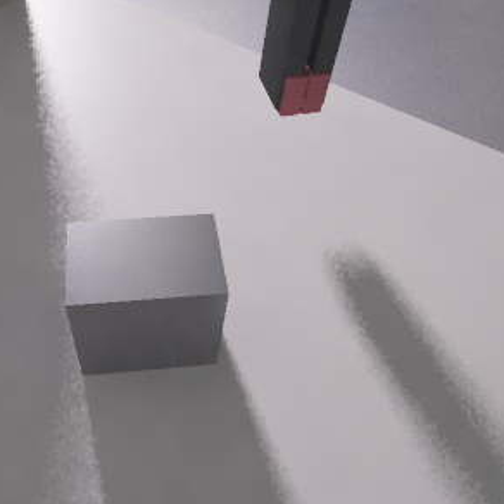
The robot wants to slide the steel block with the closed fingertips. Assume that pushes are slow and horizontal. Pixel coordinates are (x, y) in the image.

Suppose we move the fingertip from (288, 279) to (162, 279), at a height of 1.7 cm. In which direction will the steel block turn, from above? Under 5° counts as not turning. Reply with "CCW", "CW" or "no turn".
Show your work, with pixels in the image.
In the image, it goes mostly left.
The center of mass is at (146, 297). Projected to the push's height, it's at (146, 302).
The push's line passes above the center of mass.
Pushing left, above the center of mass, turns it counterclockwise.
Answer: CCW
